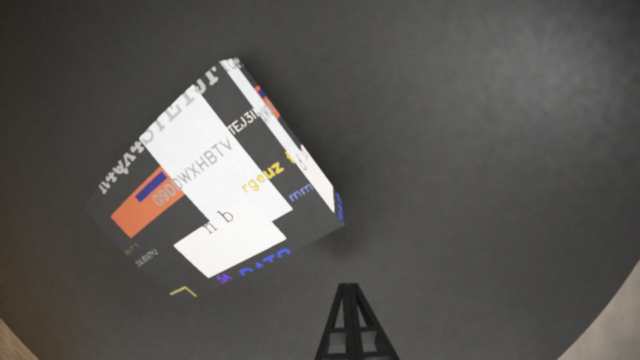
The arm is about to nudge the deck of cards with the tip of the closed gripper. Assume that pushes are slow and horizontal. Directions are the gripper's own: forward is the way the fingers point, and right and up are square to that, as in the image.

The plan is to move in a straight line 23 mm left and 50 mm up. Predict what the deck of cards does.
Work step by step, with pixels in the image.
The push goes from [347, 286] to [279, 176].
In the image, it goes mostly up.
The center of mass is at [196, 204].
The push's line passes right of the center of mass.
Pushing up, right of the center of mass, turns it counterclockwise.
Answer: It slides, and turns counterclockwise by about 25° (seen from above).

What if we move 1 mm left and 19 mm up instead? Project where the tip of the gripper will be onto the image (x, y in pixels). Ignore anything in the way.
[348, 252]

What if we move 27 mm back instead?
[353, 344]

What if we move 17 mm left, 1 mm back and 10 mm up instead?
[304, 271]

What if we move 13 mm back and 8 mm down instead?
[349, 323]

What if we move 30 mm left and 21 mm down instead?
[280, 316]
